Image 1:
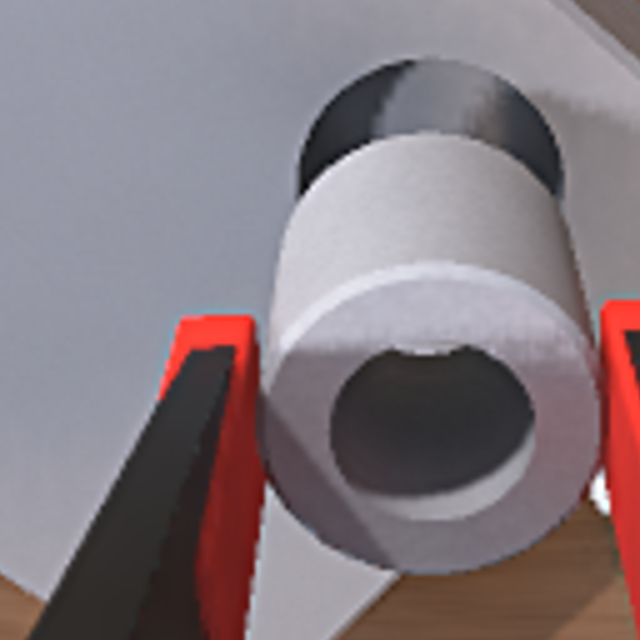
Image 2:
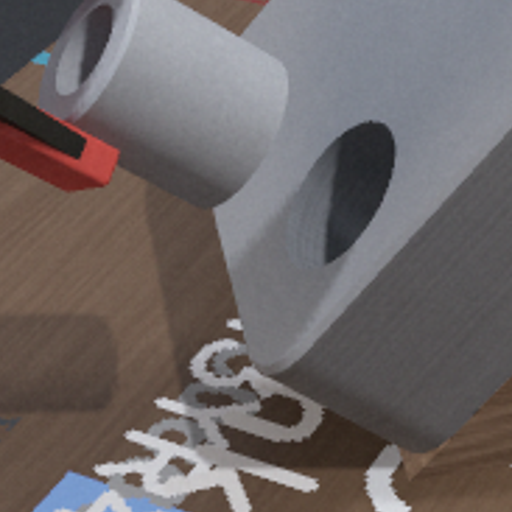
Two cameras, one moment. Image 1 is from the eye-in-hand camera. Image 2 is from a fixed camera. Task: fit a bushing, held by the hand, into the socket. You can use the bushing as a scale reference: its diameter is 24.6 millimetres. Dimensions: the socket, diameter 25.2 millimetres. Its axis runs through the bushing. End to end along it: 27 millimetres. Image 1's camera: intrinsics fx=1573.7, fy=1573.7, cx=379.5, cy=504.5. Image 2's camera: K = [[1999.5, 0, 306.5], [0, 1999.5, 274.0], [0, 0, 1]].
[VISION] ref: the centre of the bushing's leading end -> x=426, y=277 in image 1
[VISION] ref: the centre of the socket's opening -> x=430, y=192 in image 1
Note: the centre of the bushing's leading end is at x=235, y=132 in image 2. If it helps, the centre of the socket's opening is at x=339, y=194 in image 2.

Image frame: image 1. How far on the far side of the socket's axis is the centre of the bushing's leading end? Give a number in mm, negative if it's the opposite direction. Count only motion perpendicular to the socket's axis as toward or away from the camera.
-0.1
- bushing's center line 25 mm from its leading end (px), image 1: x=431, y=422
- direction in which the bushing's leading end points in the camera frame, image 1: [0.01, -0.53, 0.85]
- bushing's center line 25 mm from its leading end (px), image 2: x=93, y=54
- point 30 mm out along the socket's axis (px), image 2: x=181, y=99
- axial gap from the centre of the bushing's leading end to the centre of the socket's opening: 20.1 mm
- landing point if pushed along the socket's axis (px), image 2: x=339, y=195
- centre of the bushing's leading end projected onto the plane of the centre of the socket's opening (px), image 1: x=431, y=190

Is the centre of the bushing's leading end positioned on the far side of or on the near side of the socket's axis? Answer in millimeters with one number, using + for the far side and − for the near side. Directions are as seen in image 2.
-0.2
